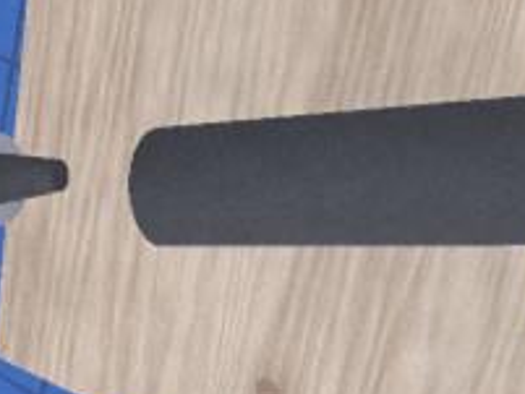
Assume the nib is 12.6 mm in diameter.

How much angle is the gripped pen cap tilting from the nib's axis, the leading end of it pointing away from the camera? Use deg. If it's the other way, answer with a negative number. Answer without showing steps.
+1

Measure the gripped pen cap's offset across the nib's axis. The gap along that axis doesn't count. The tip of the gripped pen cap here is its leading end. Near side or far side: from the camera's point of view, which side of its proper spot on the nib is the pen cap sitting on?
Far side

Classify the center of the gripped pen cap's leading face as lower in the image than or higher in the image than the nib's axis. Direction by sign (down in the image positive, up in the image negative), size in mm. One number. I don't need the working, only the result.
+2.1

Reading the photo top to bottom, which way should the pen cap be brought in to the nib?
Toward the top
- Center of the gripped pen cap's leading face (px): (159, 187)
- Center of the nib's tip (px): (60, 175)
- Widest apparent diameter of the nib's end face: 33 px
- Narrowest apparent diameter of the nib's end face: 19 px
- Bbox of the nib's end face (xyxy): [50, 159, 69, 191]
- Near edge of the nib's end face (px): (50, 175)
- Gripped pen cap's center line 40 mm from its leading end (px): (472, 173)
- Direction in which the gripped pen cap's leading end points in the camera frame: [-0.82, 0.00, 0.58]

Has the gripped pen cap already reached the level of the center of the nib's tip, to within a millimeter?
Yes
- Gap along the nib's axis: 0.6 mm
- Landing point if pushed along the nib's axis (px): (155, 187)
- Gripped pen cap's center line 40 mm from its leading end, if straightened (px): (474, 174)
